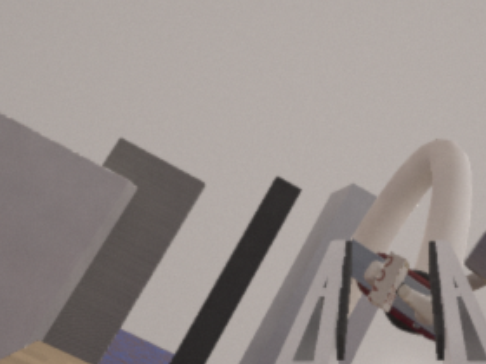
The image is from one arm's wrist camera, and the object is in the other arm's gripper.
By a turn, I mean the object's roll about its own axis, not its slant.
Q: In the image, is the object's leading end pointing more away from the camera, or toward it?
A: Toward
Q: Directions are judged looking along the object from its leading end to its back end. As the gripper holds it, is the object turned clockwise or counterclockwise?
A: Counterclockwise
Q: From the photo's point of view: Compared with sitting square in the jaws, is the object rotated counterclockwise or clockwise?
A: Counterclockwise
